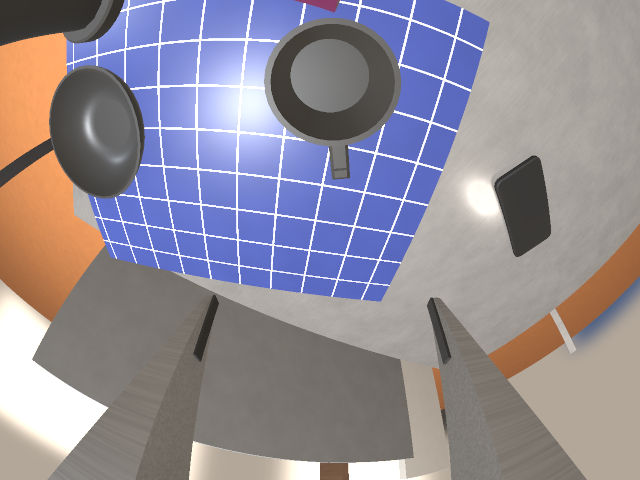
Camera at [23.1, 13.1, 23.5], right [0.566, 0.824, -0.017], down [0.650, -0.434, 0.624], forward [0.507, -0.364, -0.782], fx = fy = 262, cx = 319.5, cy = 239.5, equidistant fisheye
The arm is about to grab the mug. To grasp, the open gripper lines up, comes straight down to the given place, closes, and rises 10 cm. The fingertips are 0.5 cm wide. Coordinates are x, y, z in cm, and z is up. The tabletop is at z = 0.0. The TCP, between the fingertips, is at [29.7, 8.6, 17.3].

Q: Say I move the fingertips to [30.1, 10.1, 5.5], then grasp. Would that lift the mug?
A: Yes.
